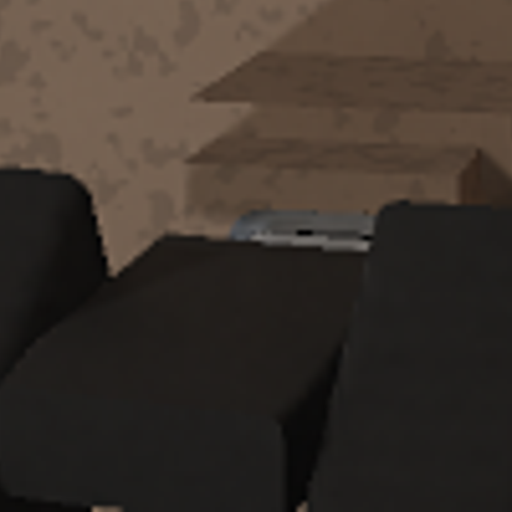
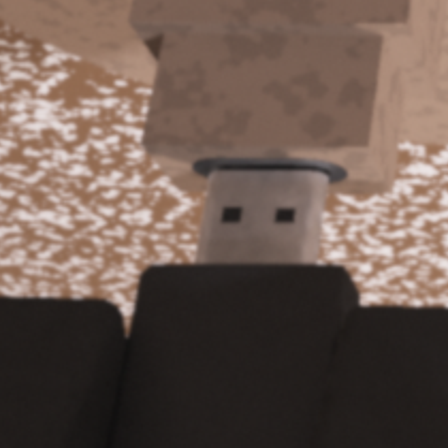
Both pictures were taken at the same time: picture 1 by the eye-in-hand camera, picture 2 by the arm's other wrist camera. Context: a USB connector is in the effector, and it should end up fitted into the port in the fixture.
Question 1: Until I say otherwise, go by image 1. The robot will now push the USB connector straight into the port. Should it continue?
Yes. It's lined up and straight, so guide it straight in.
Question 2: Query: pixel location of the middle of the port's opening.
(321, 255)
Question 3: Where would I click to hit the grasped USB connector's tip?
(320, 256)
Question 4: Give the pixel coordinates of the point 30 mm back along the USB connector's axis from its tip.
(157, 435)
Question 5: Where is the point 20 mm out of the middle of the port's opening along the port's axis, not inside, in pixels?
(228, 355)
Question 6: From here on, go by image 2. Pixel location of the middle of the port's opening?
(270, 170)
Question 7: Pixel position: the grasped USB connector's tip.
(269, 173)
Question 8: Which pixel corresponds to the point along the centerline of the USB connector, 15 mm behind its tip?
(233, 402)
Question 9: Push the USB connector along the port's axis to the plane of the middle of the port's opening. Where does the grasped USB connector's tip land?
(270, 170)
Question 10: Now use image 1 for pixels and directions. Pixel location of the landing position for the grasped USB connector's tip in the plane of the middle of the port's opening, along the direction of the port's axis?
(321, 255)
